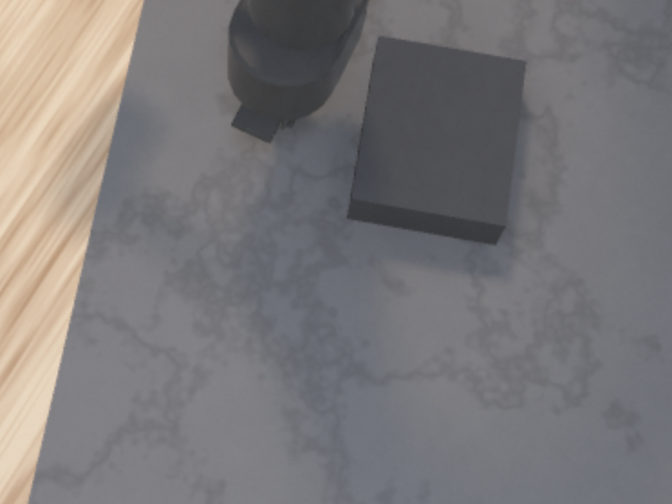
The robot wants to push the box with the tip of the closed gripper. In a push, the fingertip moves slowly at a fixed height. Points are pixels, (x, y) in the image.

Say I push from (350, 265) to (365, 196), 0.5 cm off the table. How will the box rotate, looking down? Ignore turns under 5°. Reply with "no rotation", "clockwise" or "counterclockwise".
clockwise
